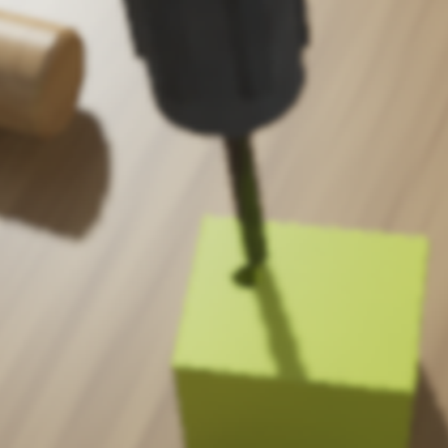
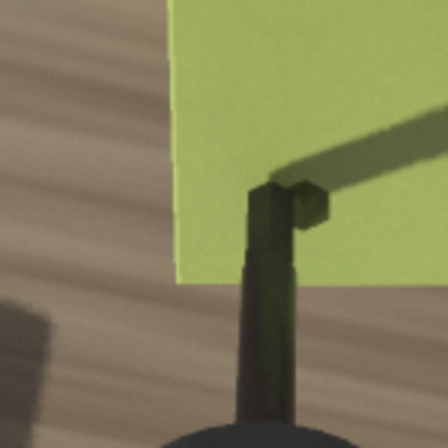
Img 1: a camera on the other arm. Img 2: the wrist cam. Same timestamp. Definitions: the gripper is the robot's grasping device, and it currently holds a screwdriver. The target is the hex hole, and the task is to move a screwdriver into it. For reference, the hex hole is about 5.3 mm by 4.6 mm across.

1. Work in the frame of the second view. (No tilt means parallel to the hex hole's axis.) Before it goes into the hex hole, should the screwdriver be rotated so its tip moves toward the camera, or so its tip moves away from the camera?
It should be rotated so its tip moves away from the camera.
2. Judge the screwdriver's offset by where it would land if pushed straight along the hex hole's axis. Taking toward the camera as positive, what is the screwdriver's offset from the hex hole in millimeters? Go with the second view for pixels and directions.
1.4 mm
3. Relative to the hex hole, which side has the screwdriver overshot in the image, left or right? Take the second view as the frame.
Left
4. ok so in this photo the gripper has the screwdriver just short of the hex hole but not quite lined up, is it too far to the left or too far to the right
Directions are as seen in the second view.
too far to the left
